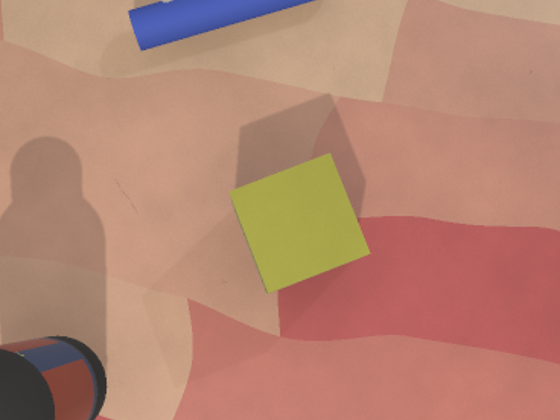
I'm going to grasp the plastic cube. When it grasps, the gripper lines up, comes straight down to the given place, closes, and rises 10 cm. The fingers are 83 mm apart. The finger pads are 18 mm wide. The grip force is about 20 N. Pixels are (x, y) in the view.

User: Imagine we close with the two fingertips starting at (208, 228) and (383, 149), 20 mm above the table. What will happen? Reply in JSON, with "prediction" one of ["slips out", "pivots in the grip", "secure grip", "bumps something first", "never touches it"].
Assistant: {"prediction": "secure grip"}
